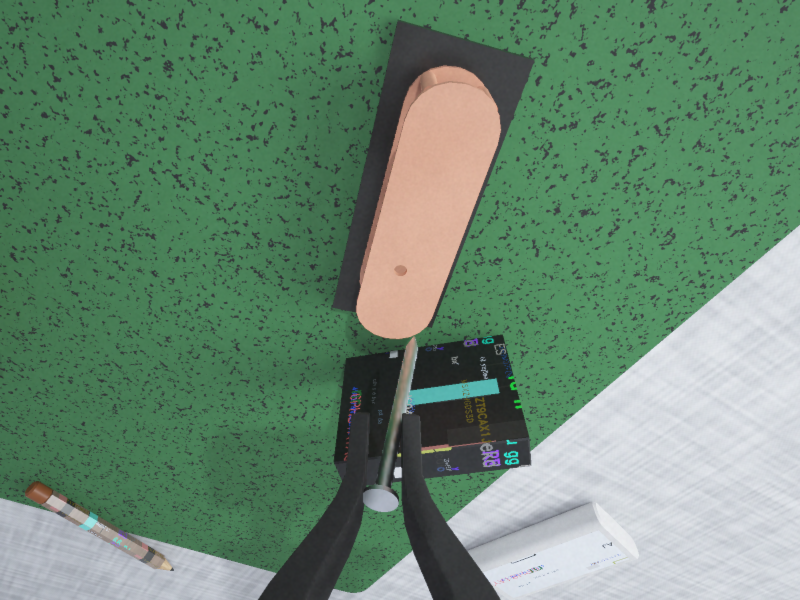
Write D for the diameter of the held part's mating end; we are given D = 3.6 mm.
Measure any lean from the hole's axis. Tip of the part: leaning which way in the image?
Right
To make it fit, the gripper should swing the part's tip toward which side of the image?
Left
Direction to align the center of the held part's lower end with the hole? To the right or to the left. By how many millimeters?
Left, 4.0 mm
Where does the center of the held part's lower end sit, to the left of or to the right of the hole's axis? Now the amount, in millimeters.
Right, 4.0 mm
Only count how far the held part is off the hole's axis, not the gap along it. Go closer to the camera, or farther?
Closer.
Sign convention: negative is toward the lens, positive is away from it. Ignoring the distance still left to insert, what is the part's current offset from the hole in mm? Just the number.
5.5
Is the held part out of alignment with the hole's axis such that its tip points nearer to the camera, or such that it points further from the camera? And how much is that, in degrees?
Further, 2°
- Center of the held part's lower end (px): [414, 336]
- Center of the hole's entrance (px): [400, 270]
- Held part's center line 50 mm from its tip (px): [385, 474]
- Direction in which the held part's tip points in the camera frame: [0.16, -0.56, 0.81]
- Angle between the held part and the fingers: 9°
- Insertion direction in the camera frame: [0.00, -0.59, 0.81]
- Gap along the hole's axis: 28.8 mm
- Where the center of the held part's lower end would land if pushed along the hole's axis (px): [412, 283]
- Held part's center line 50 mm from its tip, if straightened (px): [420, 481]
